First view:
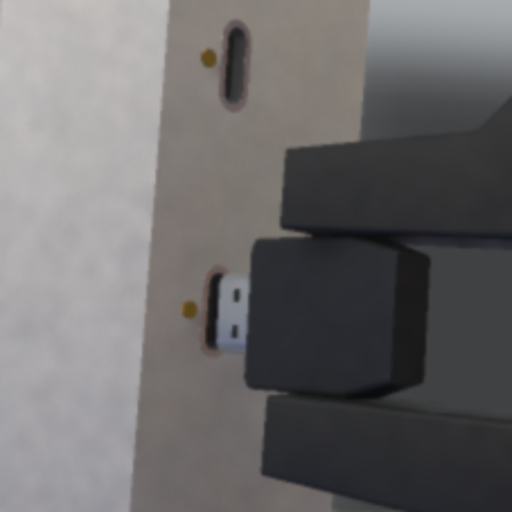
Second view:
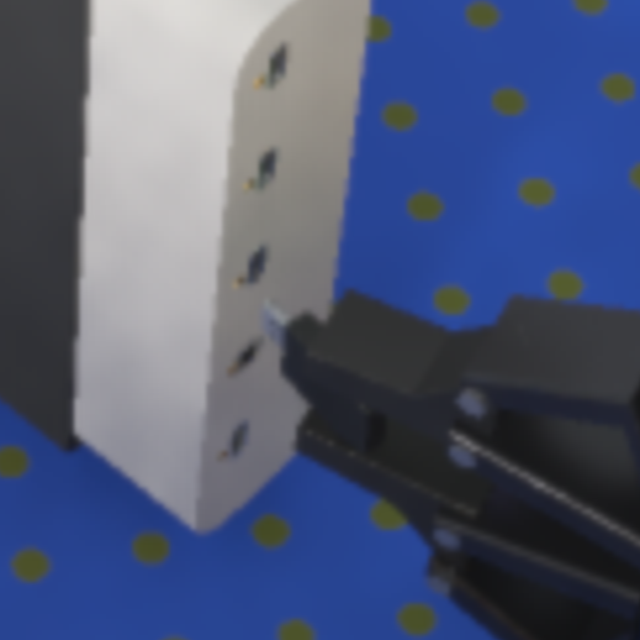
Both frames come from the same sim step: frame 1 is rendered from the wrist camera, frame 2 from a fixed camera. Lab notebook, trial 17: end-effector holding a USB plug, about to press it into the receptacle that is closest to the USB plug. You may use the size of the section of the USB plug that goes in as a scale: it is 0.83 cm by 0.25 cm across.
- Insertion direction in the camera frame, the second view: [-0.72, -0.55, 0.42]
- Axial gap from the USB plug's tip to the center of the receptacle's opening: 7.6 mm
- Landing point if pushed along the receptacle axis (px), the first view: [176, 309]
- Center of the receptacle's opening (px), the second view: [256, 264]
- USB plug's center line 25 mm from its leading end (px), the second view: [363, 415]
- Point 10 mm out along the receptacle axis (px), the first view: [282, 316]
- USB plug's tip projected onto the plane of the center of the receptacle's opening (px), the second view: [232, 286]
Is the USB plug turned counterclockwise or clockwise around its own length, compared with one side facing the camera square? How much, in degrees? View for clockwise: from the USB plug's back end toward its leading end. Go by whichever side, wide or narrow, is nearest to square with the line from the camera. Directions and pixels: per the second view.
Hard to tell from this view: probably between 65.0 deg clockwise and 16.0 deg clockwise. A closer look or another angle would help.
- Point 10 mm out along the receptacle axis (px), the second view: [302, 299]
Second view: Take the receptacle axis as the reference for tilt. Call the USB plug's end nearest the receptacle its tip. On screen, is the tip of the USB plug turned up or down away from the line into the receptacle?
up
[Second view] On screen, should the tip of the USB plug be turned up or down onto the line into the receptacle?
down
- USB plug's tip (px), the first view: [227, 313]
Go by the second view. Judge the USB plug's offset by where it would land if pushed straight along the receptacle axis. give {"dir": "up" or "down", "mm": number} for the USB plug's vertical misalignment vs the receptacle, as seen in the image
{"dir": "down", "mm": 5.3}
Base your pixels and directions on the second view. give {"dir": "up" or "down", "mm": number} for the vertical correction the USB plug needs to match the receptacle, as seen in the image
{"dir": "up", "mm": 5.3}
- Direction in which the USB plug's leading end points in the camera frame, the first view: [-0.68, -0.01, 0.73]
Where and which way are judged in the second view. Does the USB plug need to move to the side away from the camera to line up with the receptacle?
Yes
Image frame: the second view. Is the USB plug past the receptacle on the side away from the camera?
No
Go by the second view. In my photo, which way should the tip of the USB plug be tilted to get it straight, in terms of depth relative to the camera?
Toward the camera
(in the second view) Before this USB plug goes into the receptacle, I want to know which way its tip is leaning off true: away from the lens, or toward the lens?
Away from the lens
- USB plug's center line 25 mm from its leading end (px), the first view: [386, 317]
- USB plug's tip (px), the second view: [267, 313]
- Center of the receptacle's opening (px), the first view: [216, 311]
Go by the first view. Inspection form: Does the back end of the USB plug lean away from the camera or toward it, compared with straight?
The back end leans 10.4° toward the camera.
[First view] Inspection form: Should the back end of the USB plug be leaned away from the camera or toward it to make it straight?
The back end should be leaned 10.4° away from the camera.
